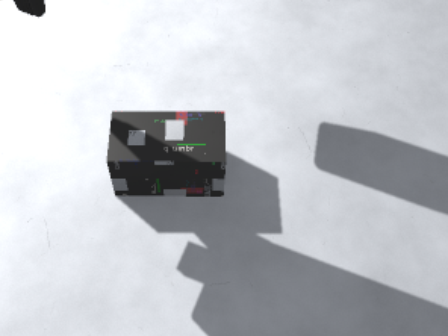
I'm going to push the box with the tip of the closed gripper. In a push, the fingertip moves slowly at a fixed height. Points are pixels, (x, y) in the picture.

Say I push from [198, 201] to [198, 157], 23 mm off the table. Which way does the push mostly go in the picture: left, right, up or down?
up

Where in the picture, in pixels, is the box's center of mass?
[168, 154]

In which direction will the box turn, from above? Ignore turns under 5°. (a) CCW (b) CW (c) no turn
a
